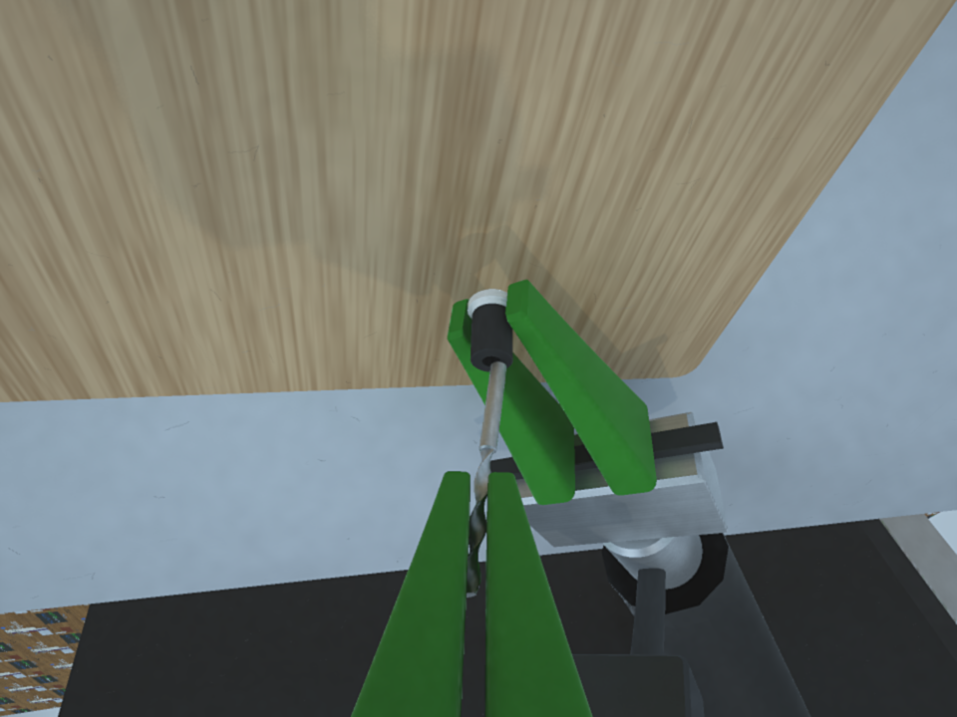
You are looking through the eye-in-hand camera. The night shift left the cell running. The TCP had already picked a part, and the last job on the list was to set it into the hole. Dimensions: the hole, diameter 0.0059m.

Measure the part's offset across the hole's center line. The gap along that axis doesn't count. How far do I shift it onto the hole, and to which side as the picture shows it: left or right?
2 mm to the left
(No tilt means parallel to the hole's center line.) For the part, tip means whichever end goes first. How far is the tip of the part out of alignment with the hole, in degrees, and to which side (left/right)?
6 degrees, right
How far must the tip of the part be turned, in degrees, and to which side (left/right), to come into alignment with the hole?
6 degrees, left
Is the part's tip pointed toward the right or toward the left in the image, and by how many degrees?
Toward the right, 6°
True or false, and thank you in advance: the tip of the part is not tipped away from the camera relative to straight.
False
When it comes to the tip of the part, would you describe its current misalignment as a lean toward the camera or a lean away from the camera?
Away
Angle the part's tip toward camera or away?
toward
